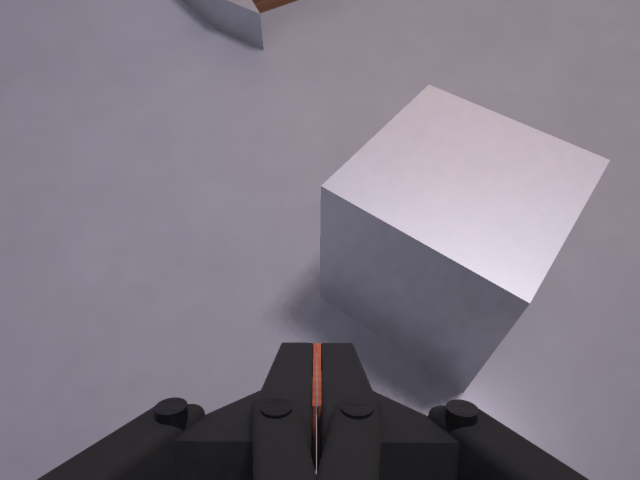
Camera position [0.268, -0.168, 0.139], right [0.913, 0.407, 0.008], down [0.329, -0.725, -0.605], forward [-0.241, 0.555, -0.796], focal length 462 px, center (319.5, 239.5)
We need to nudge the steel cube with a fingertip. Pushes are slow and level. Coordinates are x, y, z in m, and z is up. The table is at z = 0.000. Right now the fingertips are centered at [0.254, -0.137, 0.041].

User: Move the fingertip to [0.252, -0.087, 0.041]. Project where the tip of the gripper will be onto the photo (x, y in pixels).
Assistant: [384, 222]

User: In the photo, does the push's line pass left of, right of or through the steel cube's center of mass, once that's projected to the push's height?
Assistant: Left of it

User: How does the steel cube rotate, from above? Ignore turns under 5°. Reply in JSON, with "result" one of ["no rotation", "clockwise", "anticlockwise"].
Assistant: {"result": "clockwise"}

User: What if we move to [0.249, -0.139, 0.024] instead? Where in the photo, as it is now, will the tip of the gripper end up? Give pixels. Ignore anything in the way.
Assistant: [293, 415]

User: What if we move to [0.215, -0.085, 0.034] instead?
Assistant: [271, 193]
